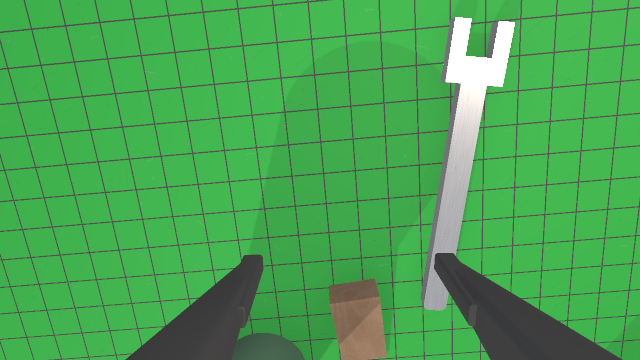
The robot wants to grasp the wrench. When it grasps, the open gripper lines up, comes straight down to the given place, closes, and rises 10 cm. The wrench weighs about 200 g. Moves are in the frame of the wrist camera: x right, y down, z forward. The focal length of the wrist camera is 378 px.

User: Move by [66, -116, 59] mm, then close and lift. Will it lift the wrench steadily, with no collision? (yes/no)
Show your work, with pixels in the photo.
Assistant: Open fingertips: [398, 28] and [521, 26]
Their height above the table: 3 mm
Way in: clear.
The fingers overlap it by 5 mm from their tips.
Width at the pads: 31 mm
Once gripped, the pads press on it head-on.
Weight: about 200 g
Center of mass: [457, 163], 77 mm horizontally from the middle of where it's gripped
The pads can hold that.
Answer: yes
